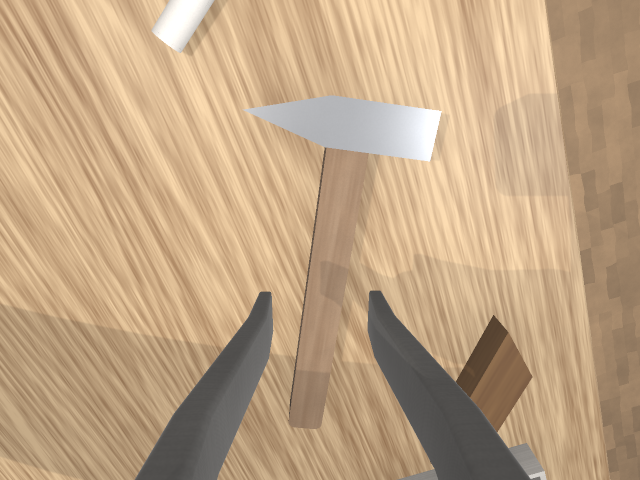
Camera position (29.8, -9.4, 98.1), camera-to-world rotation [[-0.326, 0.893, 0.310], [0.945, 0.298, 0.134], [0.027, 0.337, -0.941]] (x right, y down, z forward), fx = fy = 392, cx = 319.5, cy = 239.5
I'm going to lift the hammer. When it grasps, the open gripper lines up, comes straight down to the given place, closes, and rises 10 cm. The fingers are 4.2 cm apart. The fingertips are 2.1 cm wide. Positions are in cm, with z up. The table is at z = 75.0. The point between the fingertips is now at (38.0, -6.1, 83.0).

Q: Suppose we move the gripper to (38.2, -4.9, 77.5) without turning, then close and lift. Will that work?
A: No
